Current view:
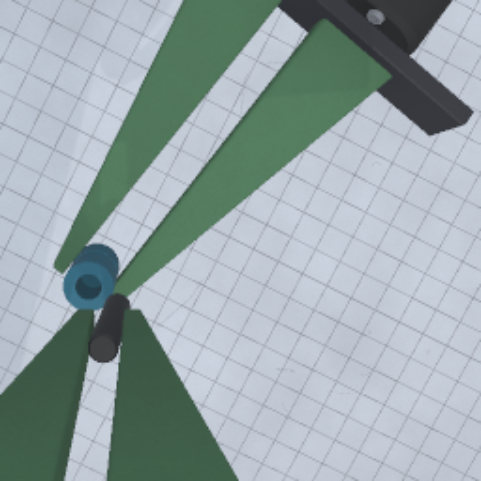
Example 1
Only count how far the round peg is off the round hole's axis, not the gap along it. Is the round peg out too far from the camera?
Yes
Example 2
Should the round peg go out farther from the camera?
No
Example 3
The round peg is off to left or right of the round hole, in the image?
Right
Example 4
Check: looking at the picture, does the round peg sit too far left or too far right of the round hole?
Too far right
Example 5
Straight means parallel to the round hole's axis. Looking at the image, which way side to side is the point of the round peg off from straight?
Right
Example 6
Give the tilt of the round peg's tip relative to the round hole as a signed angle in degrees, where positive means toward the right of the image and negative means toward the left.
+2°
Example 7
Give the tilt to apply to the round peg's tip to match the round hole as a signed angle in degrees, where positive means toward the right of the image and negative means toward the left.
-2°
